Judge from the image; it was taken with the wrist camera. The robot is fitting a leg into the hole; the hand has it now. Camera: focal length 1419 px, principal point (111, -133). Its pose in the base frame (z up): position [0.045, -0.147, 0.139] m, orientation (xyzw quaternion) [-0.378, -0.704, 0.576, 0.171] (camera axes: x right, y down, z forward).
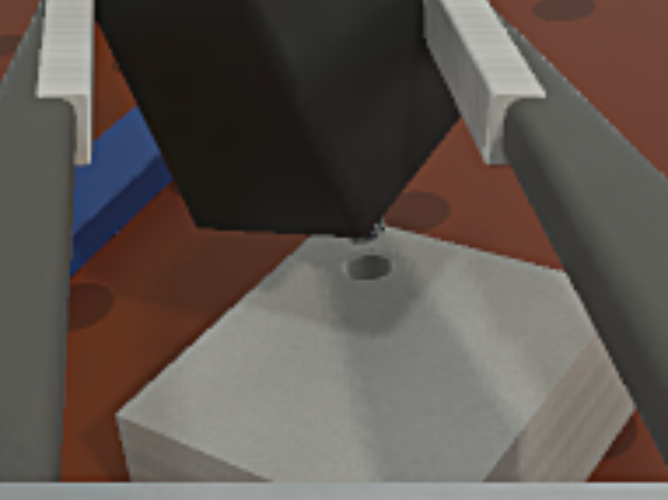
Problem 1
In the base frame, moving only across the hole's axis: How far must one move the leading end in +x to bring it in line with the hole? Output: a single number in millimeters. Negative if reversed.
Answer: -7.7

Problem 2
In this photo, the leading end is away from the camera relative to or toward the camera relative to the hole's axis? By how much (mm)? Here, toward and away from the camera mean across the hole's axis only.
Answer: 10.0 mm toward

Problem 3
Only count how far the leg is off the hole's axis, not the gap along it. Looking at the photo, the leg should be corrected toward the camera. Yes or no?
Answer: No

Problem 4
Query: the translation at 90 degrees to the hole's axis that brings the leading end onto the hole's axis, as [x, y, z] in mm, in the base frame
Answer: [-7.7, -6.5, 0.0]

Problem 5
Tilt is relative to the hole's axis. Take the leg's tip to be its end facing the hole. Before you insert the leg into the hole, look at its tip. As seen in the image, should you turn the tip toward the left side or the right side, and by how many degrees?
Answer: The left side, 15 degrees

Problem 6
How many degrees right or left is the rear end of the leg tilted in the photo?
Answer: 15° left.

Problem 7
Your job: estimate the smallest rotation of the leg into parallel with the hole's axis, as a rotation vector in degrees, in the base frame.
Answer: [-12, -8, 0]

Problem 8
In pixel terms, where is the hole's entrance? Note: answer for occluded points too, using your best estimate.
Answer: (368, 264)

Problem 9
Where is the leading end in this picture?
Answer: (366, 232)

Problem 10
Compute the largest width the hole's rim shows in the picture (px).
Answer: 46

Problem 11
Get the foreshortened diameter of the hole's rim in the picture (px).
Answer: 26

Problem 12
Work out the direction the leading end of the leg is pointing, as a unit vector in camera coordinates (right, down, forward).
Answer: [0.44, 0.87, 0.22]
